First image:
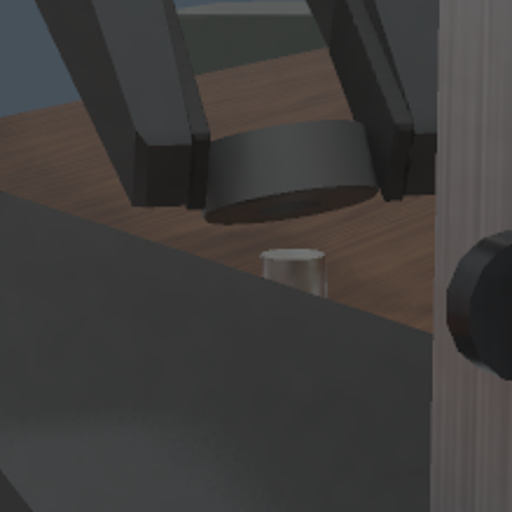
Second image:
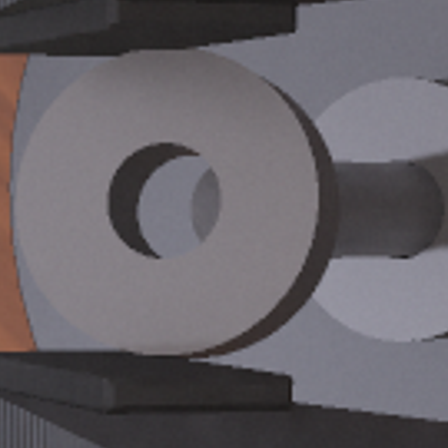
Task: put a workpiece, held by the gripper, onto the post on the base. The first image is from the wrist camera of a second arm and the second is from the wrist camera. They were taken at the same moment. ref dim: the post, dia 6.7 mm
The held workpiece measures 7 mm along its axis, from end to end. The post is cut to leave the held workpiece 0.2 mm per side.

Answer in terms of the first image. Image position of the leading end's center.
(290, 207)
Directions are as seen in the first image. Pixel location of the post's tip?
(292, 254)
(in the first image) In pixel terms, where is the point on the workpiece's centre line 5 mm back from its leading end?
(280, 162)
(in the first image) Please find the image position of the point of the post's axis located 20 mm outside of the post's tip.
(280, 72)
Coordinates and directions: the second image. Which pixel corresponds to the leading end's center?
(192, 210)
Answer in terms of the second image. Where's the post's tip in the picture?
(234, 209)
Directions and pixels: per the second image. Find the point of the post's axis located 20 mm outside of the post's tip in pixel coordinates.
(58, 209)
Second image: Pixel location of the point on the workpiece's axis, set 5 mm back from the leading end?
(173, 204)
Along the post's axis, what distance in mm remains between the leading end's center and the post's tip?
5.1 mm
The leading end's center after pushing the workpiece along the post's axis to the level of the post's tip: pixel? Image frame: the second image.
(234, 210)
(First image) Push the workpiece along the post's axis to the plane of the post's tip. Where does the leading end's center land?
(293, 254)
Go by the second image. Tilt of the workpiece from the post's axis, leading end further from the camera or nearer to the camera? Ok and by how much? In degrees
further, 19 degrees
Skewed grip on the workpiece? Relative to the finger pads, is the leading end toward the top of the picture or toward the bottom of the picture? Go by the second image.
down
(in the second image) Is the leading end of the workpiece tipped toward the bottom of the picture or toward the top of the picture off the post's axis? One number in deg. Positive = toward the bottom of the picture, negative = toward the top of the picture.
5
